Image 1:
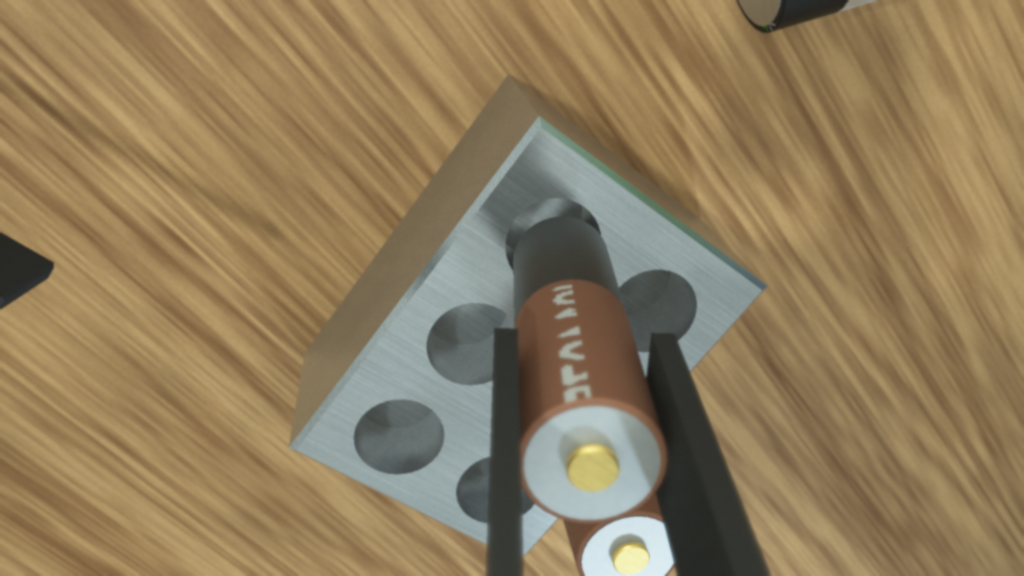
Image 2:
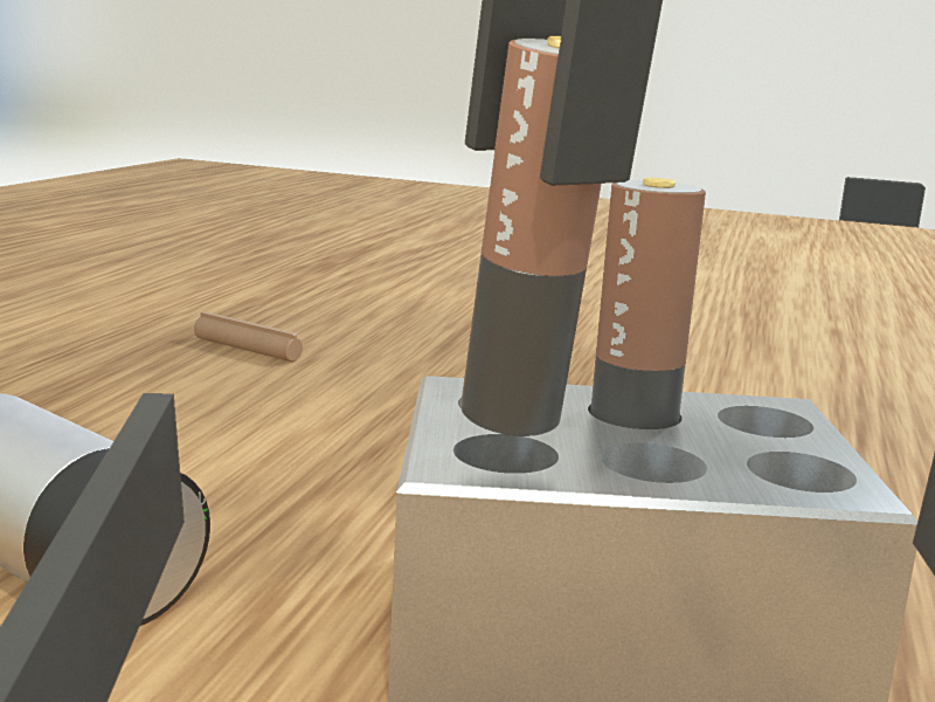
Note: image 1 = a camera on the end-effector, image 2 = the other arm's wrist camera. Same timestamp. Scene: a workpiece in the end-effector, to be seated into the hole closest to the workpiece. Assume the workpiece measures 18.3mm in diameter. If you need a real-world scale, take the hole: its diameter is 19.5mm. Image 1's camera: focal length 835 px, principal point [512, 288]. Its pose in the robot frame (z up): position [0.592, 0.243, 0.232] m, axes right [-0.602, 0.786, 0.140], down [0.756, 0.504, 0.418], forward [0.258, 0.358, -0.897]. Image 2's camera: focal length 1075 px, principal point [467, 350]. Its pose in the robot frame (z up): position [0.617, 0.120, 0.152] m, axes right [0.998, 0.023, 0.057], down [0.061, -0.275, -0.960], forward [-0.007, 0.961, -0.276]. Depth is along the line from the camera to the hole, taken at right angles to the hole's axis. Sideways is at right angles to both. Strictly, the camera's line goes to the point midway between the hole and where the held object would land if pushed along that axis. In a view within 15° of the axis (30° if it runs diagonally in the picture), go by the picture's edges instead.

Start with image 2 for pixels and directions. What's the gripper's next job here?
Tilt the workpiece's tail end 4.2 degrees left and 6.7 degrees away from the camera, pivoting on its tip. Then slide it straight in.
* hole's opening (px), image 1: [553, 244]
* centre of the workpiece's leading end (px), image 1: [560, 261]
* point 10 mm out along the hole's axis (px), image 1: [563, 264]
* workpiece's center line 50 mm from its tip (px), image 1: [582, 399]
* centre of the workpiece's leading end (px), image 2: [510, 413]
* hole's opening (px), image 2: [505, 452]
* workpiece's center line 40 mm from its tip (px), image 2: [543, 200]
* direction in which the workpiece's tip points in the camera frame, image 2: [-0.12, 0.91, 0.39]
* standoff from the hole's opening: 8 mm
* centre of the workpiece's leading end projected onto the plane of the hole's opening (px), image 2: [507, 452]
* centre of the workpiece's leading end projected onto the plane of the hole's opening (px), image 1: [553, 246]
